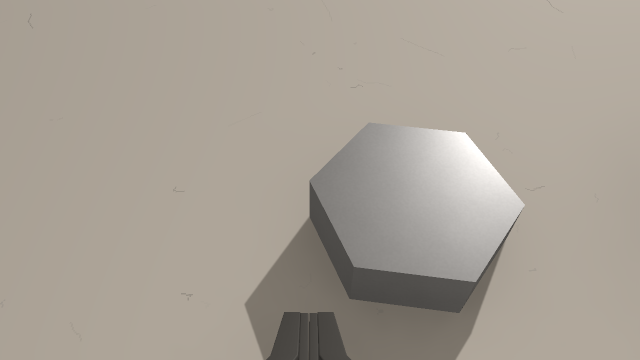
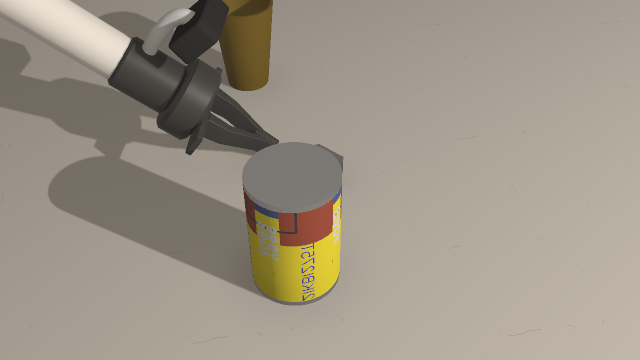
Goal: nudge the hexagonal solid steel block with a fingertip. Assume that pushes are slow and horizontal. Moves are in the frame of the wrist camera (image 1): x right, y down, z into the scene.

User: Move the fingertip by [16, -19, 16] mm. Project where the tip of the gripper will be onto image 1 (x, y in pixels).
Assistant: [367, 257]

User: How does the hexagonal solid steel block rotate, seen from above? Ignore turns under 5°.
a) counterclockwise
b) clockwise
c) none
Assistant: c
